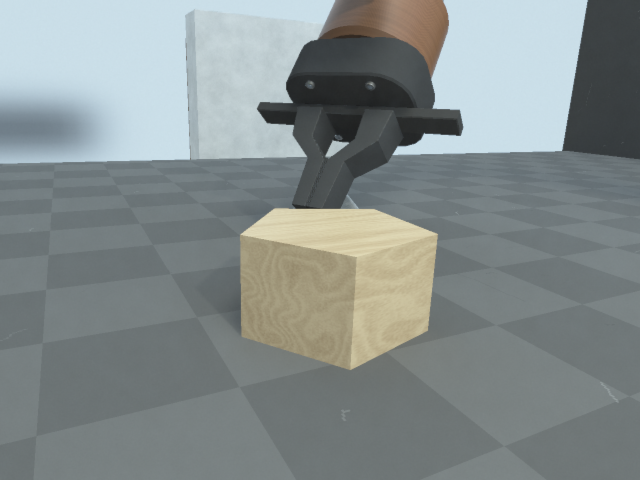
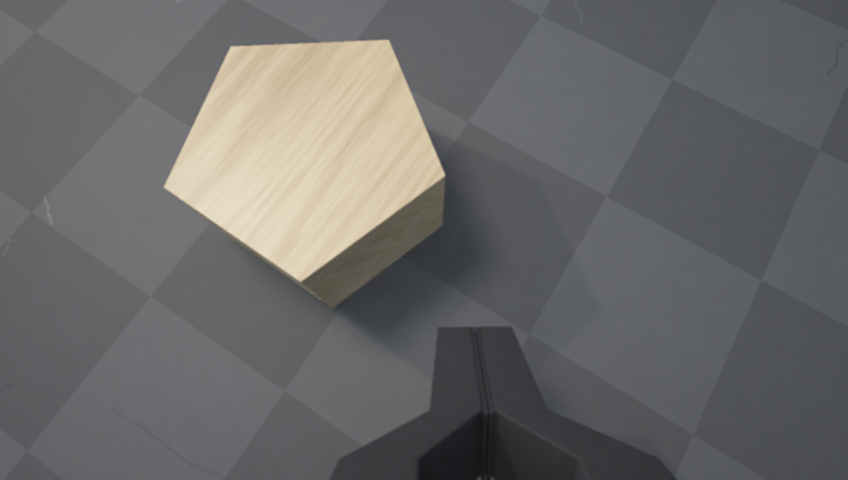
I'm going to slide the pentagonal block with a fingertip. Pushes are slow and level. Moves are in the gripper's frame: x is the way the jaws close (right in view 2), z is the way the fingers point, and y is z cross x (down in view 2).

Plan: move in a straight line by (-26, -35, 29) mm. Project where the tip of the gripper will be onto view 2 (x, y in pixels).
(370, 180)

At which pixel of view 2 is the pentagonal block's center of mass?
(322, 172)

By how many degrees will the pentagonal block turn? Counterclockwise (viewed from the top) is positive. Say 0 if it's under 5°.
10

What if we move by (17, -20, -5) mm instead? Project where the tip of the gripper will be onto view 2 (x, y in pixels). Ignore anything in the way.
(558, 289)

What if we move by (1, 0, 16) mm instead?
(472, 321)

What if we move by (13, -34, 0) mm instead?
(540, 222)
